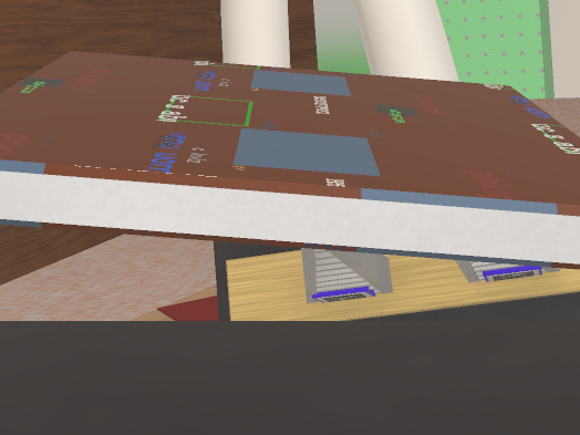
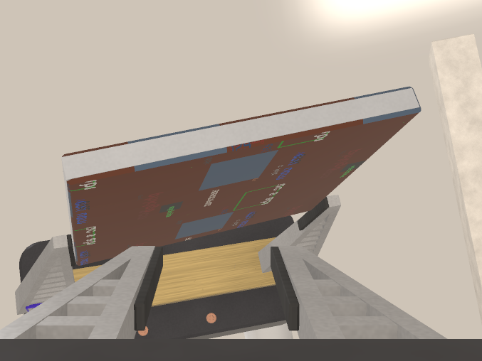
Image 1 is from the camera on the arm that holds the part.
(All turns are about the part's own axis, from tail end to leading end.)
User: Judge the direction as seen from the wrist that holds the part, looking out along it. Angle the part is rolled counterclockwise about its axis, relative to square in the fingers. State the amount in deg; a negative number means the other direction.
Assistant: -5

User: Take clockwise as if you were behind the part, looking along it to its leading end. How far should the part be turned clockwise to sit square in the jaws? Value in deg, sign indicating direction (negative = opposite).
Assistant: -5

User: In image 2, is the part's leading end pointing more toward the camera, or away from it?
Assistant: toward

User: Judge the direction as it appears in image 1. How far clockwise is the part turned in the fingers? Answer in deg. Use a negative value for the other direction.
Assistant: 5

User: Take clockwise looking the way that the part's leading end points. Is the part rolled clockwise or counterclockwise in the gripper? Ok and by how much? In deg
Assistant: 5° clockwise
